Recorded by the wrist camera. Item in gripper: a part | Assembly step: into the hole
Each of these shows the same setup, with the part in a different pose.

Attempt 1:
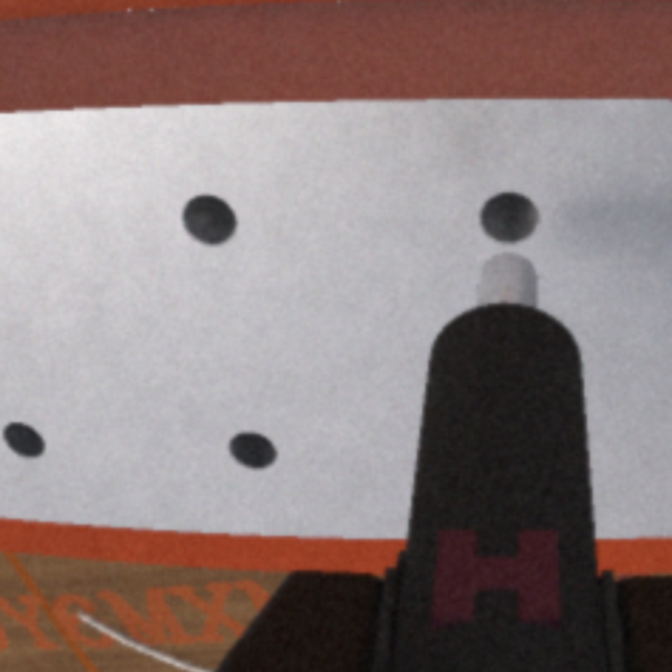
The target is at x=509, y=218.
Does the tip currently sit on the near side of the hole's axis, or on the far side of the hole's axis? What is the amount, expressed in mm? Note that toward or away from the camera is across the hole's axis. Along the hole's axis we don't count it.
0 mm

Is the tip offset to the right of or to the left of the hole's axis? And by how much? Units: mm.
0 mm

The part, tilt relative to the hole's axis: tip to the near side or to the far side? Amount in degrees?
0 degrees

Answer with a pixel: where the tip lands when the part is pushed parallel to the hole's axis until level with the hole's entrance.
x=509, y=218

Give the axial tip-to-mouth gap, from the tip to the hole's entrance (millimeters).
11 mm

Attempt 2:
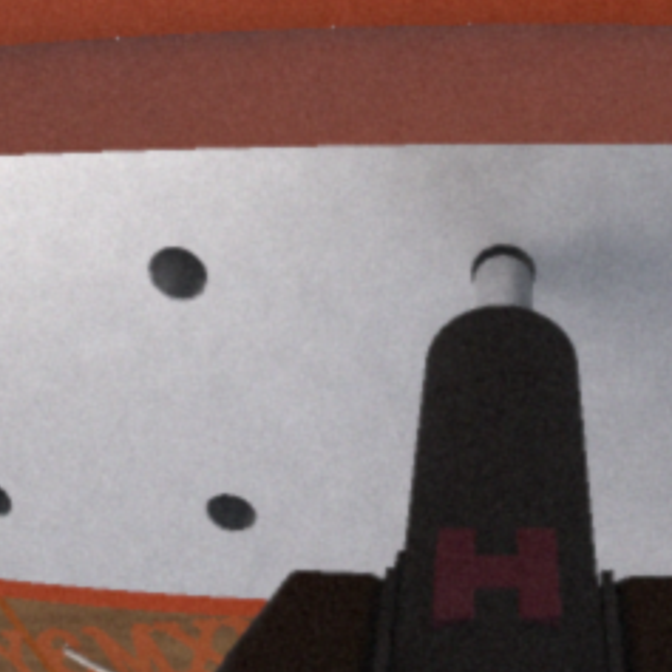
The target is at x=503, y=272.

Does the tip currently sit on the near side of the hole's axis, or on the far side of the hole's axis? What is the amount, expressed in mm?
0 mm

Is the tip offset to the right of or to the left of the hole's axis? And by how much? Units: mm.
0 mm

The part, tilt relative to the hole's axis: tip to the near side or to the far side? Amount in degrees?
0 degrees

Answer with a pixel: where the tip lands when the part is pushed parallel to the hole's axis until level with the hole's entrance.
x=503, y=272

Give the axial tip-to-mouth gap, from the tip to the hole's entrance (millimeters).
1 mm

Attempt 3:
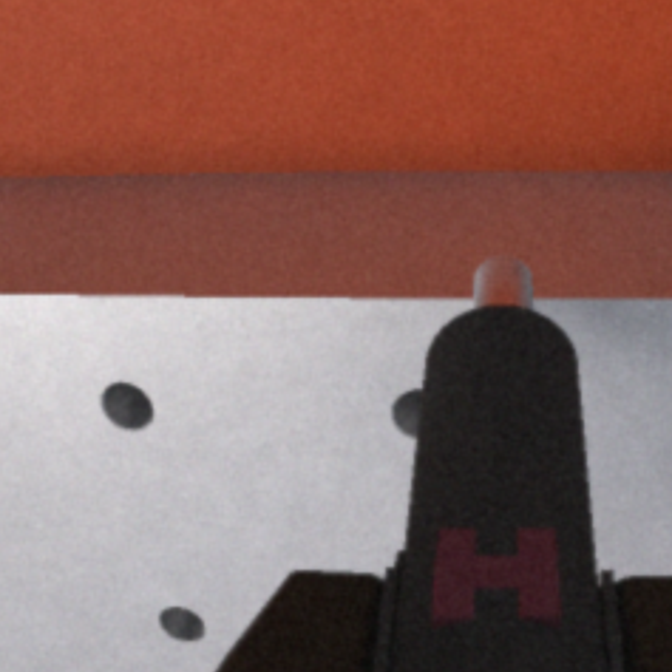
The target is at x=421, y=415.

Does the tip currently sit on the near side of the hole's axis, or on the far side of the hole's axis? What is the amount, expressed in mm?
Near side, 16 mm

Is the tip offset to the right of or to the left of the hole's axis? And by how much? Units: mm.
Right, 6 mm

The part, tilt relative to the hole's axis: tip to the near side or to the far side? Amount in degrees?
Near side, 5 degrees

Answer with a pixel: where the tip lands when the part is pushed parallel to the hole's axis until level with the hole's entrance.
x=503, y=275

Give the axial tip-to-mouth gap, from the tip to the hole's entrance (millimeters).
1 mm

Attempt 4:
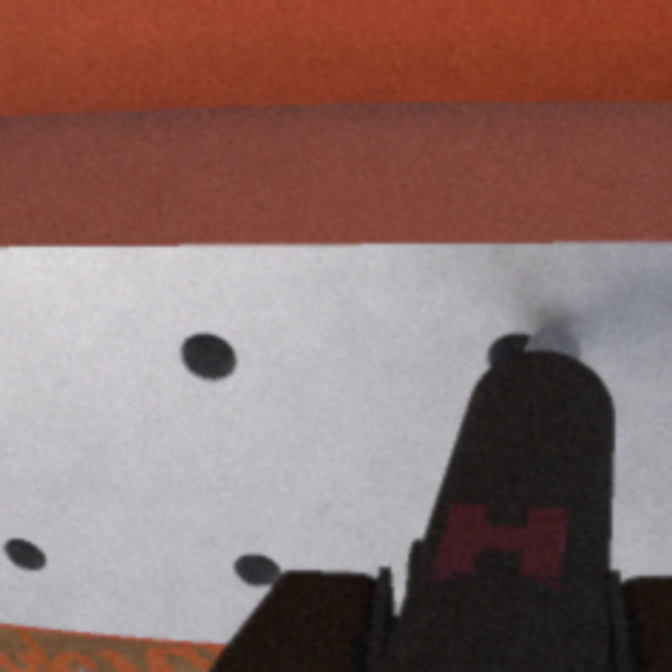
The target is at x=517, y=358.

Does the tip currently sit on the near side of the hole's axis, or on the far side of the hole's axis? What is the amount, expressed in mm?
Near side, 2 mm

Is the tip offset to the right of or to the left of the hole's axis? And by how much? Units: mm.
Right, 3 mm

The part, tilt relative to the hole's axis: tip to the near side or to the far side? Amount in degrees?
Far side, 12 degrees

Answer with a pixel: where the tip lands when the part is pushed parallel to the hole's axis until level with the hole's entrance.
x=552, y=339

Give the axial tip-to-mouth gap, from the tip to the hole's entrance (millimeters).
2 mm
